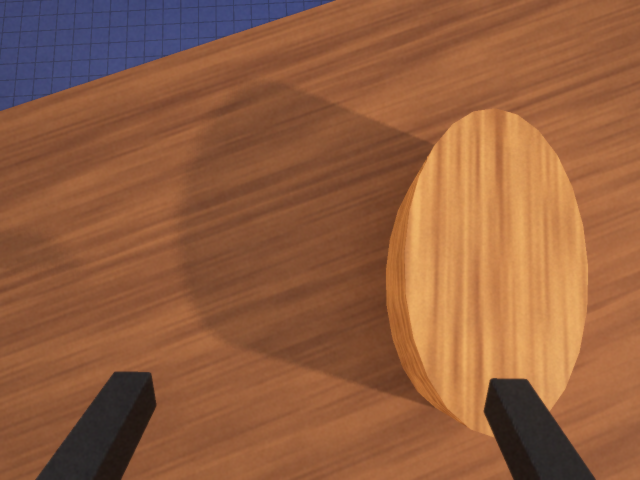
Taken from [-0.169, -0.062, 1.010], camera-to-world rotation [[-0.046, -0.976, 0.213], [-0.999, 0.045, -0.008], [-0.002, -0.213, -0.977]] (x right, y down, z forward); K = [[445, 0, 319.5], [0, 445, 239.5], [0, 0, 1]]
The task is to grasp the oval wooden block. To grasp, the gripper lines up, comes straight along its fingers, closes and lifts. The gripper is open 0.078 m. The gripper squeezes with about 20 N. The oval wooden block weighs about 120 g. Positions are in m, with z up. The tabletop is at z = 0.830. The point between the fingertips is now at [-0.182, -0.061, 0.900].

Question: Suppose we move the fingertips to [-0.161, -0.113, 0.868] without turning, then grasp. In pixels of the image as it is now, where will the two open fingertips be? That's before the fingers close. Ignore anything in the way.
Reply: [359, 300] and [606, 304]

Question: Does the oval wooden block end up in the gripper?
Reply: Yes
